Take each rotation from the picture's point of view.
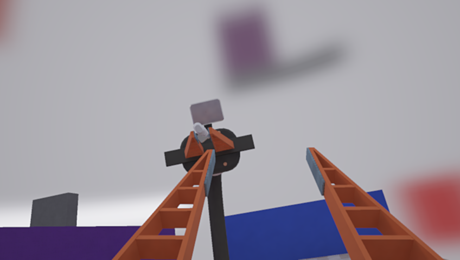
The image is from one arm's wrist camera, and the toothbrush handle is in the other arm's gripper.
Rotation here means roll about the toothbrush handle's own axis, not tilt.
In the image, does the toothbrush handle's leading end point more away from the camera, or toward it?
Toward

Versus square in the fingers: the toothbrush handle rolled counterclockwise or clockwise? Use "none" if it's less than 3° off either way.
Counterclockwise
